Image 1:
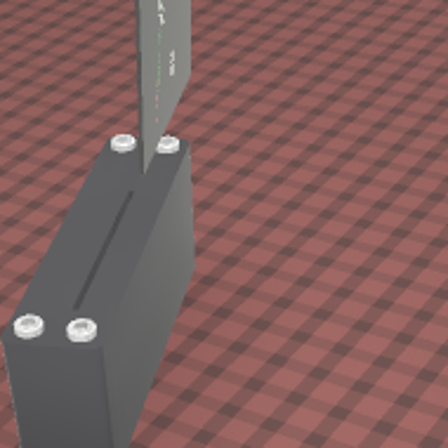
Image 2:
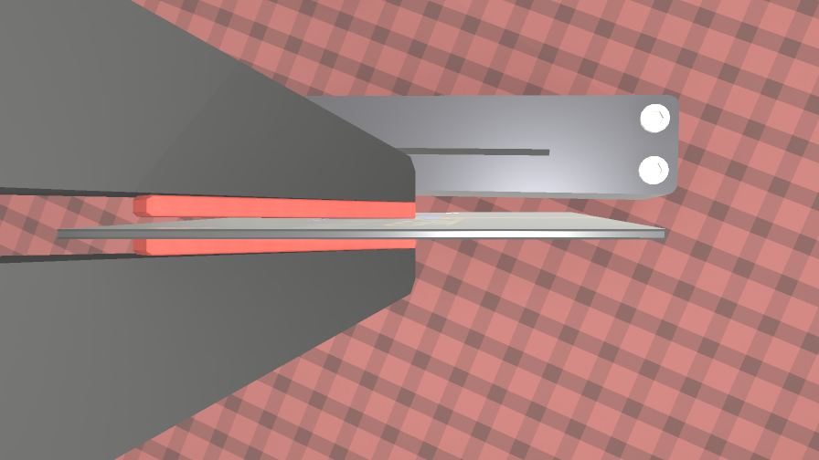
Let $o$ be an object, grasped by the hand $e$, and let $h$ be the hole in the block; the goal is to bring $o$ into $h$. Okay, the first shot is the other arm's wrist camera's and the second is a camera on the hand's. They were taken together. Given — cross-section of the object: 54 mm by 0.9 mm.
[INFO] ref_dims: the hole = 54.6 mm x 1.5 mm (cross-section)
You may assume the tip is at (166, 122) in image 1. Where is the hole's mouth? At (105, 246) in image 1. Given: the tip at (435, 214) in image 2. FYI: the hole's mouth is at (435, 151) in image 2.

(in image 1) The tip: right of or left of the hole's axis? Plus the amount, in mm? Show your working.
Tip at (166, 122), hole at (105, 246)
Gap along the axis ≈ 29.0 mm
Pushed straight in, it lands at (173, 240)
Its miss has a component of 68.5 px right
Scale that way ≈ 4.21 px/mm
Offset = 68.5 / 4.21 = 16.3 mm
Answer: right, 16.3 mm

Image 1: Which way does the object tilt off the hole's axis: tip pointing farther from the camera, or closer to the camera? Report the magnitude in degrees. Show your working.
Tip at (166, 122)
20 mm back along its center line: (165, 28)
If it were straight, that would be at (161, 30)
The difference has a component of 1.4 px farther from the camera
At about 1.86 px/mm, that's 1.4 / 1.86 = 0.8 mm
Its rear end leans asin(0.8 / 20) = 2° that way, so its tip points closer to the camera
Answer: closer, 2 degrees

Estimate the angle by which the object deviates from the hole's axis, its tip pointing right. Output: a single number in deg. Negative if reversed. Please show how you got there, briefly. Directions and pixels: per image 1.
Tip at (166, 122)
20 mm back along its center line: (165, 28)
If it were straight, that would be at (161, 30)
The difference has a component of 4.2 px right
At about 4.78 px/mm, that's 4.2 / 4.78 = 0.9 mm
Its rear end leans asin(0.9 / 20) = 3° that way, so its tip points left
Answer: -3

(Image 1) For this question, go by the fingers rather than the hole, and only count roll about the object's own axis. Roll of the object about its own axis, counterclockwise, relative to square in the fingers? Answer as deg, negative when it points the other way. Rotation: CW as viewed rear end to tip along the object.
0

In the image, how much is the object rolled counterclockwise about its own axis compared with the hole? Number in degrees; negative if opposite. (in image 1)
1

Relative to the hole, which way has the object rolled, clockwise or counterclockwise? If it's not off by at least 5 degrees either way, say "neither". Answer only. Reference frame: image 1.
neither
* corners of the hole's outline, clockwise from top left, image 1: (128, 191), (134, 192), (79, 308), (72, 307)
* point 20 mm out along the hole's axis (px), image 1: (97, 167)
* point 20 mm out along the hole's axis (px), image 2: (422, 142)
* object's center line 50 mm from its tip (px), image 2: (402, 222)
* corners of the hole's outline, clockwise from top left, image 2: (329, 147), (546, 149), (546, 155), (329, 153)
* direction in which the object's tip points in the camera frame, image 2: [0.11, -0.03, 0.99]
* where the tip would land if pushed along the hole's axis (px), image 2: (451, 216)

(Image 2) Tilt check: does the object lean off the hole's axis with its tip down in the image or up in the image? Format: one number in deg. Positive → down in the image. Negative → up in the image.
-2

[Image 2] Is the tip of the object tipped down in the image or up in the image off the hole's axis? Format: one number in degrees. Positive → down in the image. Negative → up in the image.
-2
